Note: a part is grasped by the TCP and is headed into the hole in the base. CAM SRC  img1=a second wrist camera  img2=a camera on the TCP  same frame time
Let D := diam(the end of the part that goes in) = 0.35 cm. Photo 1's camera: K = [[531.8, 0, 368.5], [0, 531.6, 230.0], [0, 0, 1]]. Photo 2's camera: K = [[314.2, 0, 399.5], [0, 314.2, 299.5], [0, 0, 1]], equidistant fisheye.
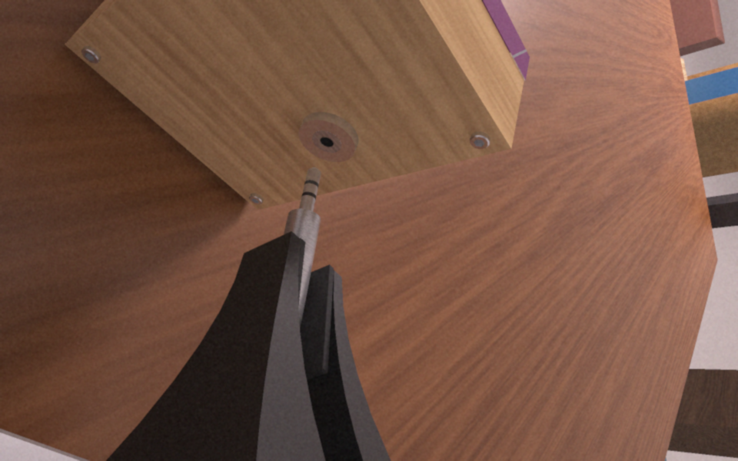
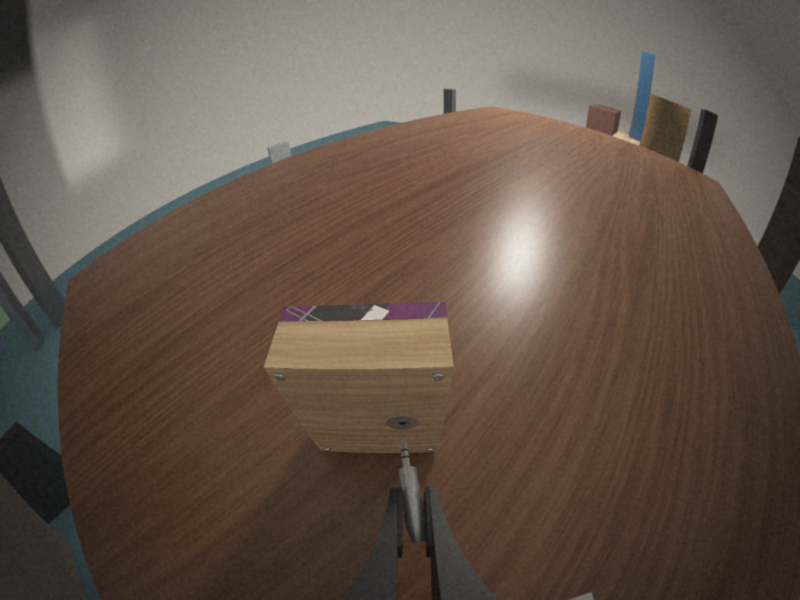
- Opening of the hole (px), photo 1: x=326, y=141
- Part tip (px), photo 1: x=314, y=170
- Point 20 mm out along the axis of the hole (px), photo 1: x=300, y=201
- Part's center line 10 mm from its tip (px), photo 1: x=307, y=203
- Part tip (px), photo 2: x=402, y=442
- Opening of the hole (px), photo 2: x=402, y=423
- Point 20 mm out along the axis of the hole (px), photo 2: x=402, y=463
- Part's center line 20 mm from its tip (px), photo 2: x=409, y=482
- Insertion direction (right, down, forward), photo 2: [0.00, -0.68, 0.73]
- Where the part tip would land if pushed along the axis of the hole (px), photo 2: x=402, y=423
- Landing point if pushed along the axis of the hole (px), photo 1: x=326, y=142
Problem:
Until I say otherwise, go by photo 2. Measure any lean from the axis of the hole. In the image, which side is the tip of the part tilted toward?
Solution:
Left
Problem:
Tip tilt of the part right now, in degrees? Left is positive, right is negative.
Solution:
+7°
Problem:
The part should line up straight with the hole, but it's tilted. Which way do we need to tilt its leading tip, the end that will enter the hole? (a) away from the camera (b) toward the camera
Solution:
b
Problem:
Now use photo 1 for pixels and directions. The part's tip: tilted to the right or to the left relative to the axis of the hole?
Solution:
Left
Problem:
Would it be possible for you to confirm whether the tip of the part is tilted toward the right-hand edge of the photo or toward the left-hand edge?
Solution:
It is tilted toward the left-hand edge.
